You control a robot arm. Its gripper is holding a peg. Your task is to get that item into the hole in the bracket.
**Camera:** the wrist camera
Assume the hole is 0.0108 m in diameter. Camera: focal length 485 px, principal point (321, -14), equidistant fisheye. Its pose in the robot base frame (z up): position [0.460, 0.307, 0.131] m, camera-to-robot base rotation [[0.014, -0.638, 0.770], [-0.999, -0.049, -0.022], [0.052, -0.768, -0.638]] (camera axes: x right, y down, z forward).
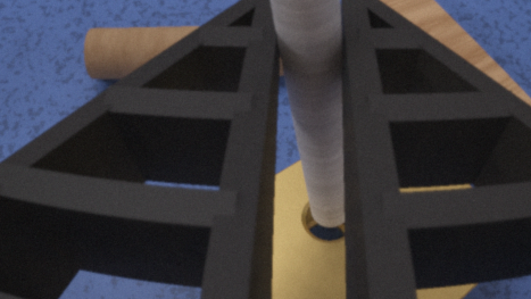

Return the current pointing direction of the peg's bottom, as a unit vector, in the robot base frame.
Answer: [0.00, -0.12, -0.99]
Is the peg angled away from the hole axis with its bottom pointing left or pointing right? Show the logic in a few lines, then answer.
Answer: Bottom at (330, 210)
50 mm back along its center line: (312, 60)
If it were straight, that would be at (354, 61)
The difference has a component of 42.0 px left
At about 7.31 px/mm, that's 42.0 / 7.31 = 5.7 mm
Its rear end leans asin(5.7 / 50) = 7° that way, so its bottom points right
=> Right
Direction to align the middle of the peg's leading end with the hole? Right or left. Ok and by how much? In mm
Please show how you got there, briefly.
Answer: Bottom at (330, 210), hole at (329, 217)
Gap along the axis ≈ 4.0 mm
Pushed straight in, it lands at (329, 217)
Its miss has a component of 0.2 px right
Scale that way ≈ 4.47 px/mm
Offset = 0.2 / 4.47 = 0.0 mm
=> 0.0 mm
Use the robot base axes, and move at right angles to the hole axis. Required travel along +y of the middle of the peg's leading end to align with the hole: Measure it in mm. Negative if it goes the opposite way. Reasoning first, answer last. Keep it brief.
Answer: Move right ≈ 0.0 mm, along [-0.14, -0.99, 0.00]
Move to the far side ≈ 0.0 mm, along [0.99, -0.14, 0.00]
y: 0.0 × -0.99 + 0.0 × -0.14 = 0.0 mm
=> 0.0
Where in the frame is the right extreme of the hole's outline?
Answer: (353, 221)
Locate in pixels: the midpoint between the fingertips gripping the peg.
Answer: (311, 6)
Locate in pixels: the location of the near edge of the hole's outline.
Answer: (325, 239)
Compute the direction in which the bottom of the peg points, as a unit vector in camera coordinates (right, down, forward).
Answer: [0.06, 0.77, 0.64]
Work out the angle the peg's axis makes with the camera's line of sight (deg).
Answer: 24°
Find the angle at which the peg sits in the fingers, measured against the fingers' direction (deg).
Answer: 90°
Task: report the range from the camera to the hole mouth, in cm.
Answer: 11.3 cm
